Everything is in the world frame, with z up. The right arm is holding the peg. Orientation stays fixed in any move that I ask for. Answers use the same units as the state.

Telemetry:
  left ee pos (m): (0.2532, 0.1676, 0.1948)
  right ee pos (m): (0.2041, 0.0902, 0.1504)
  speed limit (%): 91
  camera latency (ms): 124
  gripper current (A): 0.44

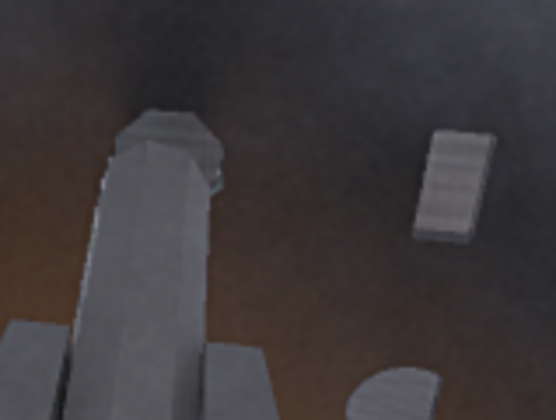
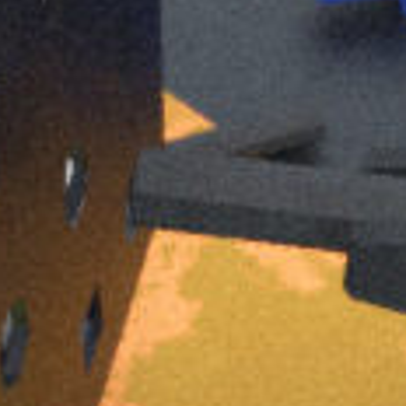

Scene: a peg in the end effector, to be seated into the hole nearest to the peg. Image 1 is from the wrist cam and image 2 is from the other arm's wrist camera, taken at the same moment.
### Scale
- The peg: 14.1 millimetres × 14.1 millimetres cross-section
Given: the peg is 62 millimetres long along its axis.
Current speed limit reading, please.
91%
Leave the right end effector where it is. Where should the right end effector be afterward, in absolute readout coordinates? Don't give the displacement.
(0.2041, 0.0902, 0.1504)
